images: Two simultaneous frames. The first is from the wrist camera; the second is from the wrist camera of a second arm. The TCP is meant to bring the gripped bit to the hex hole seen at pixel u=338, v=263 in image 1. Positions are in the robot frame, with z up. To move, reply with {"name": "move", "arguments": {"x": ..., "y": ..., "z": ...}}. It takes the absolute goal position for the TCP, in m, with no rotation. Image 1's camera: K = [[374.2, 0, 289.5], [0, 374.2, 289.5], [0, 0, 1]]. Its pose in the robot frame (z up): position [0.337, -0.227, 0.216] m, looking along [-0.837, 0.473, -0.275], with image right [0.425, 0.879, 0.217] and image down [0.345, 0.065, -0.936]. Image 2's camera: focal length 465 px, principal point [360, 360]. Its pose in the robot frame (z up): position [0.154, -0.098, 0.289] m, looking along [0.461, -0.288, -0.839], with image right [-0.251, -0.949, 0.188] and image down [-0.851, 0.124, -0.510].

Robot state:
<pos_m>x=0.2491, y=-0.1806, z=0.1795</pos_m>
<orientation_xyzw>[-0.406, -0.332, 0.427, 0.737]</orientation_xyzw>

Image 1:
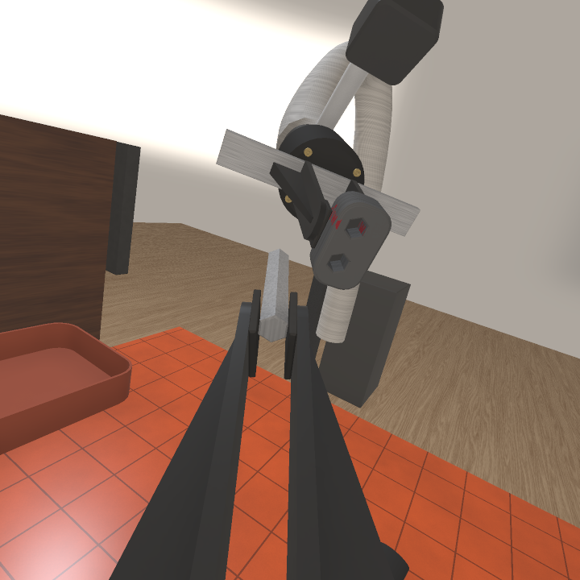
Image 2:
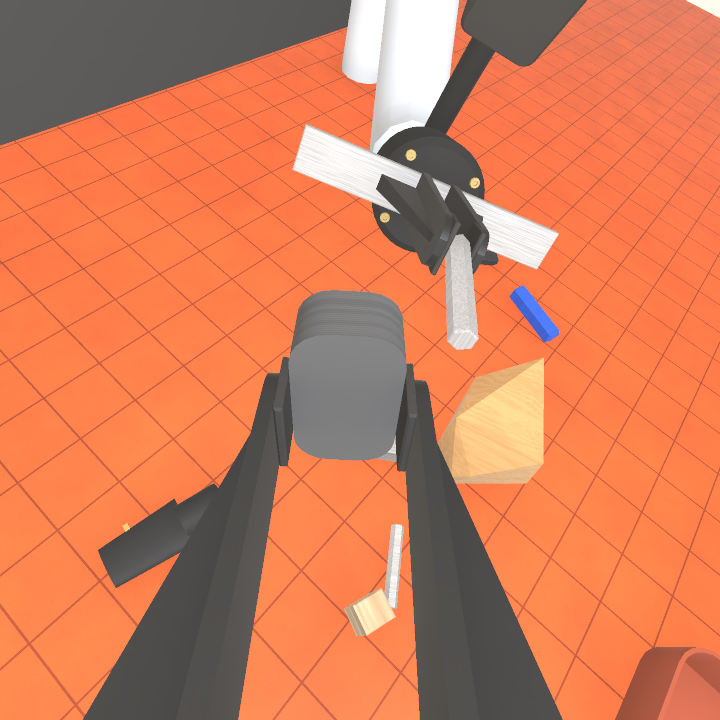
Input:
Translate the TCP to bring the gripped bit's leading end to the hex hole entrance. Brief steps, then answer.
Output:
Now at x=0.2491, y=-0.1806, z=0.1795
Move by x=-0.0068, y=0.0328, z=-0.0007
x: 0.2491 - 0.0068 = 0.2423
y: -0.1806 + 0.0328 = -0.1478
z: 0.1795 - 0.0007 = 0.1788
Answer: {"name": "move", "arguments": {"x": 0.2423, "y": -0.1478, "z": 0.1788}}
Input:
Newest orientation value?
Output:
[-0.406, -0.332, 0.427, 0.737]
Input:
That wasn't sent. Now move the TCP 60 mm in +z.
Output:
{"name": "move", "arguments": {"x": 0.2491, "y": -0.1806, "z": 0.2395}}
